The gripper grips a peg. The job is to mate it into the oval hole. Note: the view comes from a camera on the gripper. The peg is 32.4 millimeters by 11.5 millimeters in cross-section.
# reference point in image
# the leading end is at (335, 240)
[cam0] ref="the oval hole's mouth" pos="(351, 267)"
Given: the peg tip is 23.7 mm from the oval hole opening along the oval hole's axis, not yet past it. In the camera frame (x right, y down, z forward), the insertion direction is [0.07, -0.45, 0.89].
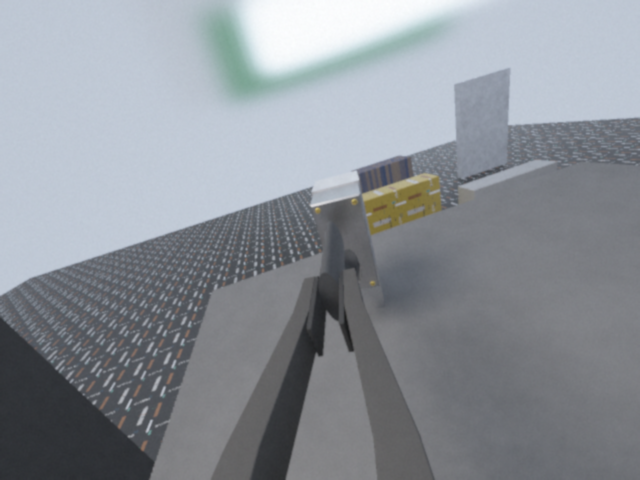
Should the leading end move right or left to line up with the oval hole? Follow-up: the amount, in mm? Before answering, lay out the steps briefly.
Leading end at (335, 240), oval hole at (351, 267)
Gap along the axis ≈ 23.7 mm
Pushed straight in, it lands at (335, 228)
Its miss has a component of 14.7 px left
Scale that way ≈ 1.15 px/mm
Offset = 14.7 / 1.15 = 12.8 mm
So: 12.8 mm right

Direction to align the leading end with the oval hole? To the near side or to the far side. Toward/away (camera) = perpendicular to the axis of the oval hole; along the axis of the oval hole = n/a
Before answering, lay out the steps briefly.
Leading end at (335, 240), oval hole at (351, 267)
Gap along the axis ≈ 23.7 mm
Pushed straight in, it lands at (335, 228)
Its miss has a component of 39.5 px to the near side
Scale that way ≈ 1.02 px/mm
Offset = 39.5 / 1.02 = 38.7 mm
So: Far side

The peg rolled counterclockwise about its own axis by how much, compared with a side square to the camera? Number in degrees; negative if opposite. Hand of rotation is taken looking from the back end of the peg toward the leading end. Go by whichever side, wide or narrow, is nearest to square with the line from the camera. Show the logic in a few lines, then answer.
Across its leading end, its midline runs from (327, 242) to (342, 239)
Square to the camera, that would run from (327, 240) to (342, 241)
So it's rolled about 18° counterclockwise
So: +18

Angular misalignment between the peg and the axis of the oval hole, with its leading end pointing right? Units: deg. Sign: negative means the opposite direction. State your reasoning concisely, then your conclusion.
Leading end at (335, 240)
50 mm back along its center line: (333, 278)
If it were straight, that would be at (333, 278)
The difference has a component of 0.0 px left
At about 1.73 px/mm, that's 0.0 / 1.73 = 0.0 mm
Its back end leans asin(0.0 / 50) = 0° that way
So: 0
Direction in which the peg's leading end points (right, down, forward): [0.07, -0.45, 0.89]
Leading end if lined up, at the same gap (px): (352, 283)
